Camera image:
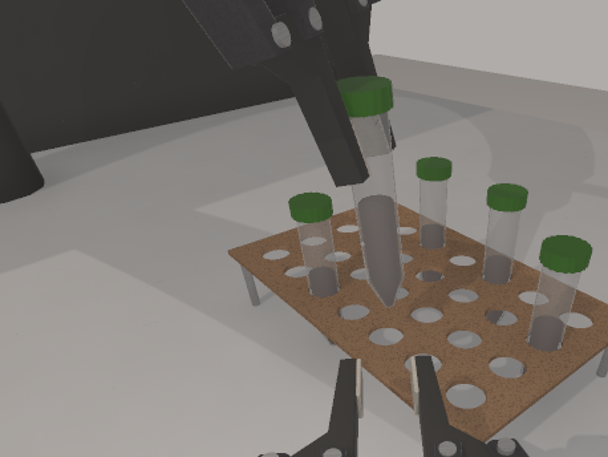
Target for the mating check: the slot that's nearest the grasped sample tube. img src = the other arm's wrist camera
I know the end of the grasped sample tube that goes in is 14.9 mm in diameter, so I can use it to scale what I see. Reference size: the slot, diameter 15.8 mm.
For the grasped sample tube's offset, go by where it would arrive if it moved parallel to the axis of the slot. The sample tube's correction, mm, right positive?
-2.2 mm
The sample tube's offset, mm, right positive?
2.2 mm
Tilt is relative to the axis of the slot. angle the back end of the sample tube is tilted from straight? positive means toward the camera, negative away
+3°
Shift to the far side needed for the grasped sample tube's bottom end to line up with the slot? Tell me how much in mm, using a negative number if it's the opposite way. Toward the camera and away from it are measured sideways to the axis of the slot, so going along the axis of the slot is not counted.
1.3
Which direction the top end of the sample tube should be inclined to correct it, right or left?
It should be inclined to the right.
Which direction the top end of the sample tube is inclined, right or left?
It is inclined to the left.
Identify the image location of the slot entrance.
(385, 334)
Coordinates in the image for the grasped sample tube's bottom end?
(389, 305)
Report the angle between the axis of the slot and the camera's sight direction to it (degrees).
52°
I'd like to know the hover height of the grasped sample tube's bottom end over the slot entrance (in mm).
16.0 mm
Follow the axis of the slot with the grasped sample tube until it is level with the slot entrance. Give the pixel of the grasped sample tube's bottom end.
(391, 335)
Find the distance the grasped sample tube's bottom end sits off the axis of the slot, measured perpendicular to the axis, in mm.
2.6 mm
